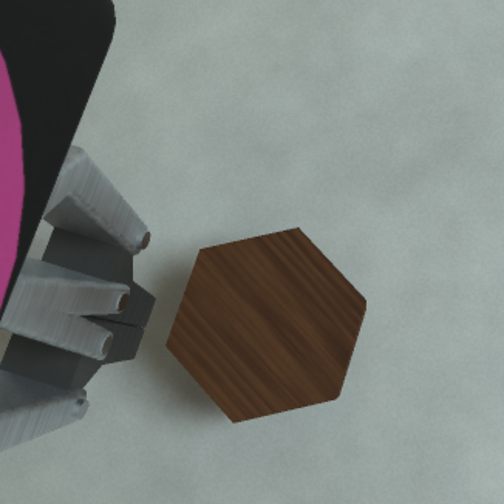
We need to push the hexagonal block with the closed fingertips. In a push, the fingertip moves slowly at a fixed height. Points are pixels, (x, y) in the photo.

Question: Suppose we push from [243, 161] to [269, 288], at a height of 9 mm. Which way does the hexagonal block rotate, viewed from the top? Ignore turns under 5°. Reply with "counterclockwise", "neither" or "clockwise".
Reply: neither
